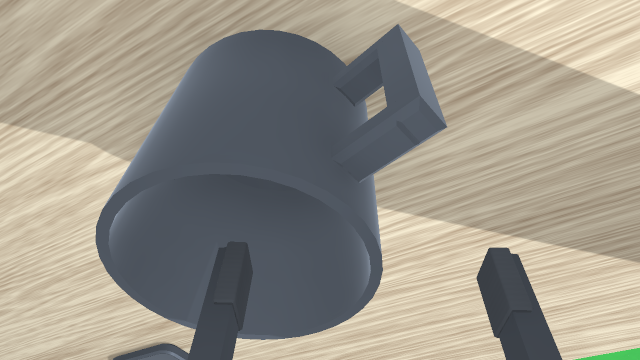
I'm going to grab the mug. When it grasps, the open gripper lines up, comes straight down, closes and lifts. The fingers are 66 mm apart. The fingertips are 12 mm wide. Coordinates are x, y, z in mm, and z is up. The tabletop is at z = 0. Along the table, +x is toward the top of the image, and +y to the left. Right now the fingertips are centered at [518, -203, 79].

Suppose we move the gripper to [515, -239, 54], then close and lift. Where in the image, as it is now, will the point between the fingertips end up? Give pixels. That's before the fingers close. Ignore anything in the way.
[469, 209]

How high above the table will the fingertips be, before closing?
54 mm

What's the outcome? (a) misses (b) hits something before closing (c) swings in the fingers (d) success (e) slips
b

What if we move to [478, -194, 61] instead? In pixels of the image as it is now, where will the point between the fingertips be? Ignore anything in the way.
[332, 286]

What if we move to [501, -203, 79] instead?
[361, 294]

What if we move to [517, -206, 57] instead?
[369, 208]
